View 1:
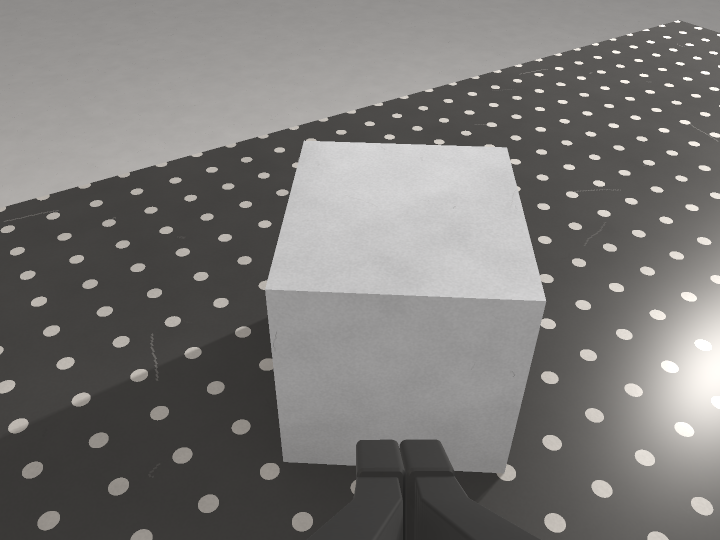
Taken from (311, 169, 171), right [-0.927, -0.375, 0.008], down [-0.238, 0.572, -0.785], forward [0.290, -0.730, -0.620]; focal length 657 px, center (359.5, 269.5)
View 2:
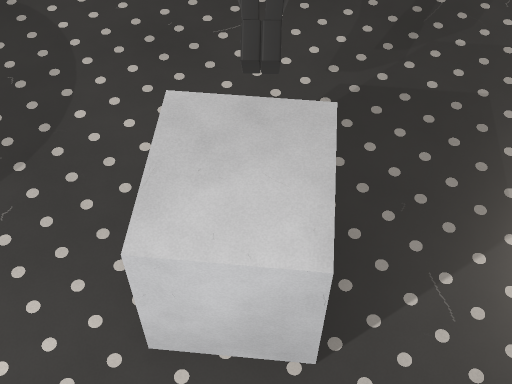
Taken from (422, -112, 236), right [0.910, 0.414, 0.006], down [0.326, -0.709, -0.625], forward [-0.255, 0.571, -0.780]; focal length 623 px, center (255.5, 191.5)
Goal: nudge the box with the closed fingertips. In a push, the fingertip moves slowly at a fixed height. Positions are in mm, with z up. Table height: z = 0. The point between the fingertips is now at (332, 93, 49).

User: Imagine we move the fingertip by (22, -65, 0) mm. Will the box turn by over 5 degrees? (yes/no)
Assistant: no
